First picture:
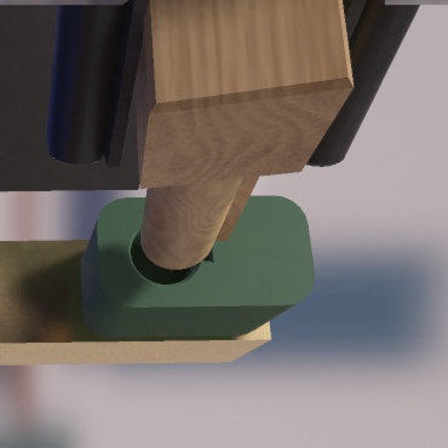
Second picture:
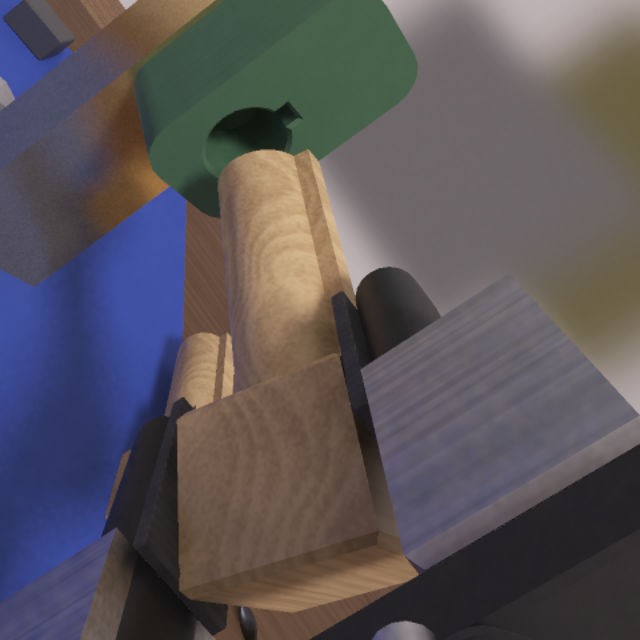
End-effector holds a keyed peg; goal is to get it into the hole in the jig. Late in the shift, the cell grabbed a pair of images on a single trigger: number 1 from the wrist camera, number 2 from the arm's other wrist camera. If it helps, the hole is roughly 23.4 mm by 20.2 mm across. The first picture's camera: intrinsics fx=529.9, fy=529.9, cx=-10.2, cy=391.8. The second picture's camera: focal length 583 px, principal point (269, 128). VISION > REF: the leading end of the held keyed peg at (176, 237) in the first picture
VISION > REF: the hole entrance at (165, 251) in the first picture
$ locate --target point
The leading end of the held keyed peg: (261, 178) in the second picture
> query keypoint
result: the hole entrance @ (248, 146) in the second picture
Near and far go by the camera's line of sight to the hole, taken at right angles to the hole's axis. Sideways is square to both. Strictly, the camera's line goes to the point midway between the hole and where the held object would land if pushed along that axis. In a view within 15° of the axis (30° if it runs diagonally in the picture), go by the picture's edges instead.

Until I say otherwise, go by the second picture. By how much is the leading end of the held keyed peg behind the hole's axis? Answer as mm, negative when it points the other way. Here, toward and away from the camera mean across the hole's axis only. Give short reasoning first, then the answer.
The second picture: tip at (261, 178), hole at (248, 146)
The first picture: tip at (176, 237), hole at (165, 251)
Let g be the gap along the axis, d the offset away from the second picture's camera, and s the offset to the right in the second picture
s ≈ -0.1 mm
In the second picture it looks 7.7 mm out along the axis: 0.64 g + 0.77 d = 7.7
In the first picture it looks 4.6 mm out along the axis: 0.51 g - 0.8 d + 0.31 s = 4.6
Solving: g = 10.8 mm, d = 1.1 mm
Answer: +1.1

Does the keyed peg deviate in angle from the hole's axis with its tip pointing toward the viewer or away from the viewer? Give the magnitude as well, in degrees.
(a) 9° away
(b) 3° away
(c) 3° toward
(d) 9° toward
c

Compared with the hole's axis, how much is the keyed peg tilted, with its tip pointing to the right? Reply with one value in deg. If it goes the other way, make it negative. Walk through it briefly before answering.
Tip at (261, 178)
50 mm back along its center line: (299, 407)
If it were straight, that would be at (352, 378)
The difference has a component of 60.6 px to the left
At about 6.34 px/mm, that's 60.6 / 6.34 = 9.6 mm
Its rear end leans asin(9.6 / 50) = 11° that way, so its tip points to the right
Answer: +11
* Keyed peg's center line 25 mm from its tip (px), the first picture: (190, 189)
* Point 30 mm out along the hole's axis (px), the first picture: (204, 196)
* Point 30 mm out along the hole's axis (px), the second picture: (288, 236)
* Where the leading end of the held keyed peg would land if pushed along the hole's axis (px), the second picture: (249, 149)
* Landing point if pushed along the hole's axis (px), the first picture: (164, 254)
